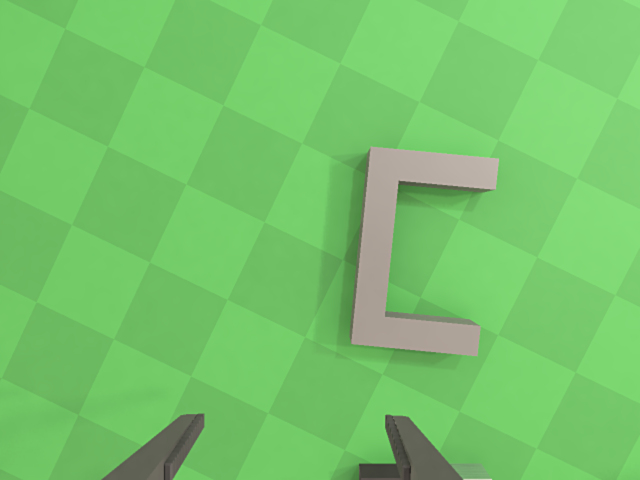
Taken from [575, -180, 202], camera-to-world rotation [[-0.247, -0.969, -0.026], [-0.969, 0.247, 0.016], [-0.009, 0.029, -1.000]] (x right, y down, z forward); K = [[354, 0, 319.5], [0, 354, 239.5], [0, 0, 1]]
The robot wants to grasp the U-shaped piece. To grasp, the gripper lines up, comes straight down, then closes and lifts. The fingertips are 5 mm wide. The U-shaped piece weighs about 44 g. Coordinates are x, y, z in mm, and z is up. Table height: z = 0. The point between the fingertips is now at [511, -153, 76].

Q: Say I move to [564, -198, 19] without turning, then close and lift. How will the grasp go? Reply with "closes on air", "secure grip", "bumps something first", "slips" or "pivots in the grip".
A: closes on air

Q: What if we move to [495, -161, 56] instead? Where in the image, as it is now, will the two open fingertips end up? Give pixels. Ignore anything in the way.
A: [248, 425] and [402, 426]

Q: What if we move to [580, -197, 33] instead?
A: [286, 211] and [422, 212]

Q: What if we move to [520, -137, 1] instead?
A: [217, 341] and [330, 341]

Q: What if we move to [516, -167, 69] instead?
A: [243, 388] and [414, 389]
